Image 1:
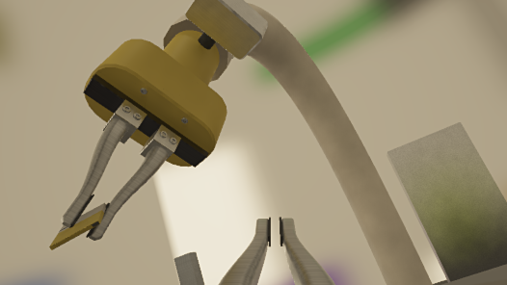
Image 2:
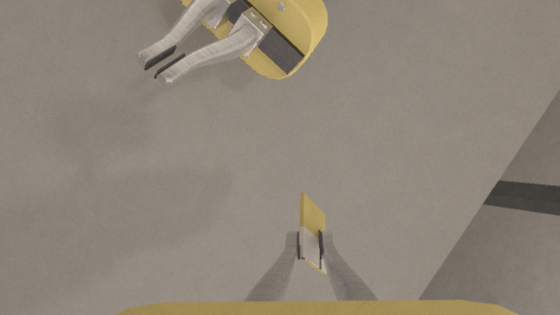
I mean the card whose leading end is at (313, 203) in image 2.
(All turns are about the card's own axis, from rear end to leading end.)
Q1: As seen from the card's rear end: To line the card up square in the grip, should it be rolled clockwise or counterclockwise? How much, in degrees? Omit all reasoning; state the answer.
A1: 27 degrees clockwise
